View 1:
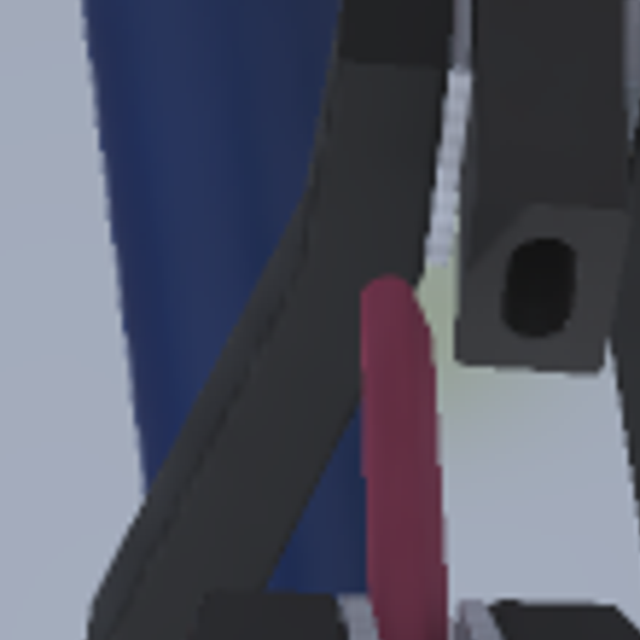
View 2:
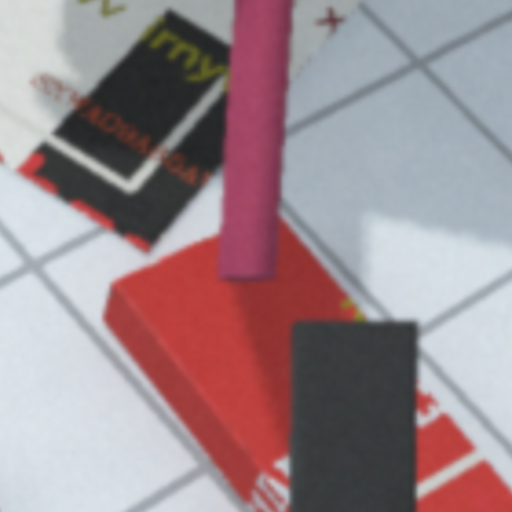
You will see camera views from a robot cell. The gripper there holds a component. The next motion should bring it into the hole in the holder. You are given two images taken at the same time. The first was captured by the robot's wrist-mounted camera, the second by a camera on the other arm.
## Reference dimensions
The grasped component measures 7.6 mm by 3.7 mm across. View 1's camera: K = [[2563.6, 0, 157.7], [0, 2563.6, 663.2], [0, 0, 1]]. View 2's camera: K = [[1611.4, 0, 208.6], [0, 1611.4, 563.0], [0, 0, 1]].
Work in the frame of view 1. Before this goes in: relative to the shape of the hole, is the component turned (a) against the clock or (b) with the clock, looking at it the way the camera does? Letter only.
a
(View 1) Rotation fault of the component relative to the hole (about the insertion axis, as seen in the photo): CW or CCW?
CCW
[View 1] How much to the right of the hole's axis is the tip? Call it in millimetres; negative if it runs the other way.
-10
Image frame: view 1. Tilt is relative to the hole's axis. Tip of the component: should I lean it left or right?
Right.
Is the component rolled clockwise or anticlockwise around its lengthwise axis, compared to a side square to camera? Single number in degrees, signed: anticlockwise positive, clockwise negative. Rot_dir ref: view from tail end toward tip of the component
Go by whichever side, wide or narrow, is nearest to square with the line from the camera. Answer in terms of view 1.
17
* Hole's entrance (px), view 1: (540, 290)
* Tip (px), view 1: (397, 319)
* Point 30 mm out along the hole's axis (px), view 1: (540, 597)
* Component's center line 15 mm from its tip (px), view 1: (403, 466)
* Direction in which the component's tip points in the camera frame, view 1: [0.04, -0.72, 0.69]
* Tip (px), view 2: (245, 278)
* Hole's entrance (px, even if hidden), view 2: (351, 323)
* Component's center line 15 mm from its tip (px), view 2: (256, 111)
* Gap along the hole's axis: 4 mm
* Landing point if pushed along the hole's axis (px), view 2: (245, 323)
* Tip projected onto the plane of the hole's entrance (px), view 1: (399, 282)
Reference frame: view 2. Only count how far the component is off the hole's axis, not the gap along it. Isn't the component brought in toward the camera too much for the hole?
Yes
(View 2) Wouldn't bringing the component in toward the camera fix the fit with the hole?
No
